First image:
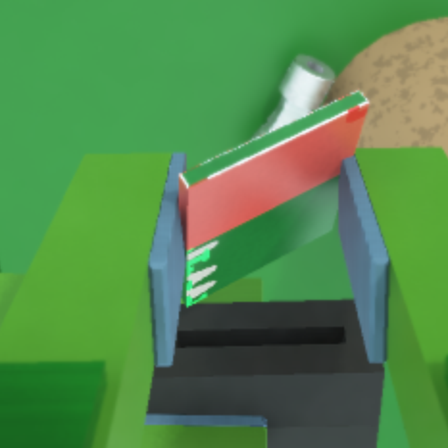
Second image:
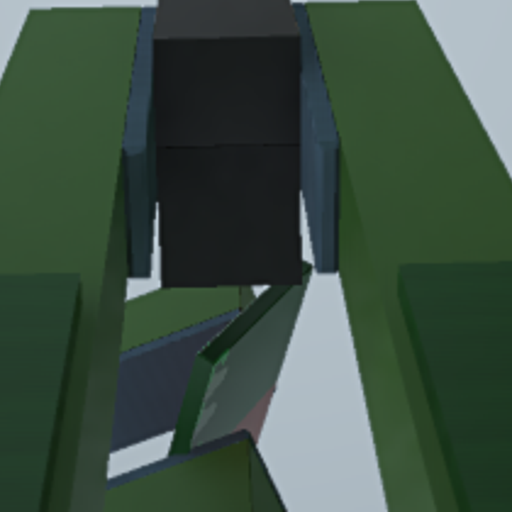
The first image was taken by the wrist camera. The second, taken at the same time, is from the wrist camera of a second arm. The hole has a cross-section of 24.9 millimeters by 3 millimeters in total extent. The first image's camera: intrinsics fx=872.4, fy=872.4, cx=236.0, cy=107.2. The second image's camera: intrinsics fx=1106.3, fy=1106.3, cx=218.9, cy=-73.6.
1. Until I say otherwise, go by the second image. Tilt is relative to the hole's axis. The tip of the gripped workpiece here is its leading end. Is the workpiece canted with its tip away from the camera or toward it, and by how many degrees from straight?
Tip toward the camera, 5°
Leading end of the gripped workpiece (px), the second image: [260, 305]
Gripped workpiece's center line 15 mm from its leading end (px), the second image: [227, 413]
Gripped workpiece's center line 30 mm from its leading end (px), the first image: [276, 146]
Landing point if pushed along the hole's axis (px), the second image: [259, 198]
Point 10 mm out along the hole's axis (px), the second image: [228, 283]
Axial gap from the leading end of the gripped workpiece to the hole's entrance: 12.7 mm

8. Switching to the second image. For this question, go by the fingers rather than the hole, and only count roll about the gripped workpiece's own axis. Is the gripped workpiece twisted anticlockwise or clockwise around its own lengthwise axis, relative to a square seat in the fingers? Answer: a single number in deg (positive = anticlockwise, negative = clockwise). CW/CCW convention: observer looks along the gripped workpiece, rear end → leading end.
30

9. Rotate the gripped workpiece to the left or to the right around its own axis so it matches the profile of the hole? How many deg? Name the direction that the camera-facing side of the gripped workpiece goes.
Right, 31°
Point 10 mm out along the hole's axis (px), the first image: [258, 293]
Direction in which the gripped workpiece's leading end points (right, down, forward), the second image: [0.24, -0.92, -0.30]
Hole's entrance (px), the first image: [260, 336]
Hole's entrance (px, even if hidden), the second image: [227, 199]
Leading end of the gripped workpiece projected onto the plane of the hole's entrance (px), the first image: [260, 317]

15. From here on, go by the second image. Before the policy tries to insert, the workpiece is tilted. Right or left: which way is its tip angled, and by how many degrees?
Right, 15 degrees

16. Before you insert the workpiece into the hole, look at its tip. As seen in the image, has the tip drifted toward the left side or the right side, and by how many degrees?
The right side, 15 degrees

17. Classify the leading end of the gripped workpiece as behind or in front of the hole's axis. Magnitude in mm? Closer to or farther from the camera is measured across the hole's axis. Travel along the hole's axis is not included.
Behind, 0.1 mm

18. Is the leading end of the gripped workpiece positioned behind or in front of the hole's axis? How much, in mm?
Behind, 0.1 mm

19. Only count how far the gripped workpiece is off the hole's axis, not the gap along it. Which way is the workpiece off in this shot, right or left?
It's off to the right.
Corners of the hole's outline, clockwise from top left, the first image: [177, 330], [344, 326], [346, 343], [176, 347]
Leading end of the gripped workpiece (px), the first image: [257, 262]
